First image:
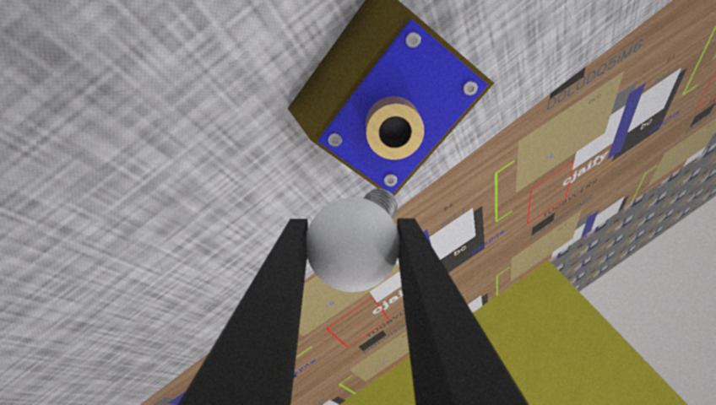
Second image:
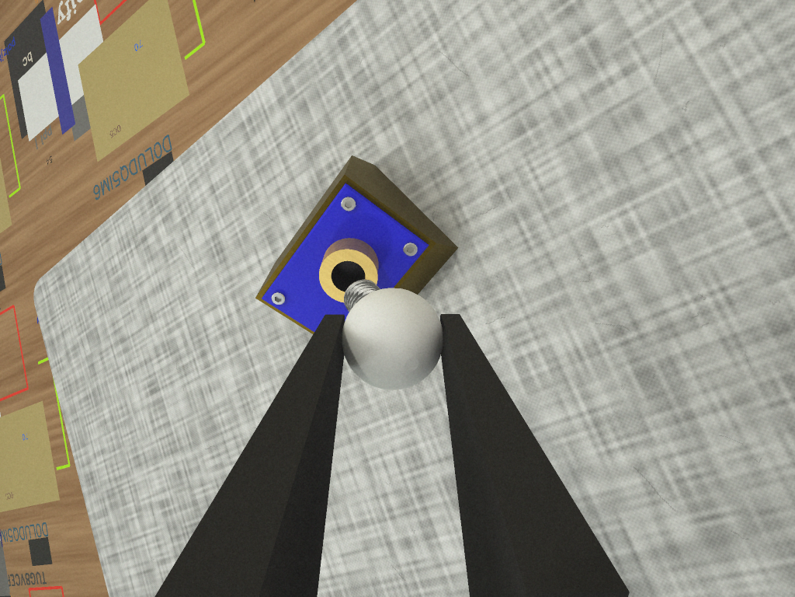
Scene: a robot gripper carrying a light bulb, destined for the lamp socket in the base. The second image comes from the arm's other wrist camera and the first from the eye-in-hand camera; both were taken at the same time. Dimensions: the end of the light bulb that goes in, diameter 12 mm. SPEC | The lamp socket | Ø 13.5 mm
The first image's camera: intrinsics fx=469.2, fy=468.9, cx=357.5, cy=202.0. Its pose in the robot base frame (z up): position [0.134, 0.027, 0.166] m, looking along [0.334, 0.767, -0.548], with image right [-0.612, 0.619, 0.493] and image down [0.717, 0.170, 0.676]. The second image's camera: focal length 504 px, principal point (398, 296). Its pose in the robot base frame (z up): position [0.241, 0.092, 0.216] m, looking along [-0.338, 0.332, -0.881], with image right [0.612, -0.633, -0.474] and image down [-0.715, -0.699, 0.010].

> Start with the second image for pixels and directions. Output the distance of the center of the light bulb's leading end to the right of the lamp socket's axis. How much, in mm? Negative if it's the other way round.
5.6
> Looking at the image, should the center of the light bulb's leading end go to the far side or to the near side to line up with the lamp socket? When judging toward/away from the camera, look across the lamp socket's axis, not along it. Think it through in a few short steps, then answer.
The second image: leading end at (361, 296), lamp socket at (348, 276)
The first image: leading end at (381, 204), lamp socket at (395, 132)
Let g be the gap along the axis, d the offset away from the second image's camera, and s the offset to the right in the second image
s ≈ 5.6 mm
In the second image it looks 5.1 mm out along the axis: 0.41 g + 0.91 d - 0.03 s = 5.1
In the first image it looks 21.3 mm out along the axis: 0.31 g - 0.84 d - 0.44 s = 21.3
Solving: g = 41.6 mm, d = -12.9 mm
Final answer: Far side
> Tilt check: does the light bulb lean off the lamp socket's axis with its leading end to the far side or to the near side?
Far side
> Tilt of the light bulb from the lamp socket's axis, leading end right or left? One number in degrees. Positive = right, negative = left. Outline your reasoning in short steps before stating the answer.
Leading end at (361, 296)
30 mm back along its center line: (396, 343)
If it were straight, that would be at (355, 347)
The difference has a component of 39.8 px right
At about 3.9 px/mm, that's 39.8 / 3.9 = 10.2 mm
Its back end leans asin(10.2 / 30) = 20° that way, so its leading end points left
Final answer: -20
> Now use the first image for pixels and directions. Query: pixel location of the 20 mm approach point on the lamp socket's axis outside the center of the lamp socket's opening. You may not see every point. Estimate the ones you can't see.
(399, 148)
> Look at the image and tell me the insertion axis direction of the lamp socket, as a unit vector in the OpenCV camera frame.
[-0.01, -0.43, 0.90]
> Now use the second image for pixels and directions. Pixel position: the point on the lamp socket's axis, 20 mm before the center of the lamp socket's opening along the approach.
(344, 299)
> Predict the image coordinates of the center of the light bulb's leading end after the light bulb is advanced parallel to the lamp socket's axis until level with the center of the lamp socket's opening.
(367, 248)
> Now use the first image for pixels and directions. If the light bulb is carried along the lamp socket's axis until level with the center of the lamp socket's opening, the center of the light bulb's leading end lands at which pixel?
(375, 159)
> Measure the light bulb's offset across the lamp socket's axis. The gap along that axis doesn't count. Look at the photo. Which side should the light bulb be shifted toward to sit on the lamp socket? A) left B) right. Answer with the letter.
B
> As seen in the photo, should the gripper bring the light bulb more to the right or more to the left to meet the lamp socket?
It should bring it more to the right.
